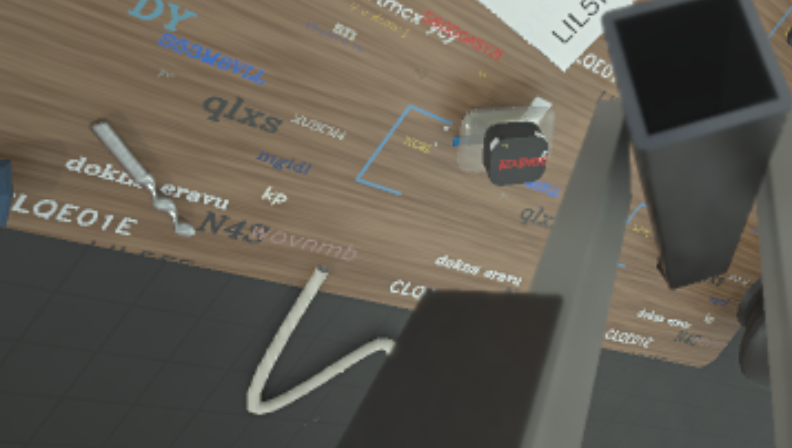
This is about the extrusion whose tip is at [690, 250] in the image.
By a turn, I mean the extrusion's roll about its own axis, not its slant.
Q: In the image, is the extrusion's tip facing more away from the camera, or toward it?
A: Away

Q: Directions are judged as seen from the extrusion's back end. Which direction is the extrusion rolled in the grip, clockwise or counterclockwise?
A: Counterclockwise

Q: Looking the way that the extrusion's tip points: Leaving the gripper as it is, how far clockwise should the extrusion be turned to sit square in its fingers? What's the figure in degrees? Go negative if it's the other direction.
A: +19
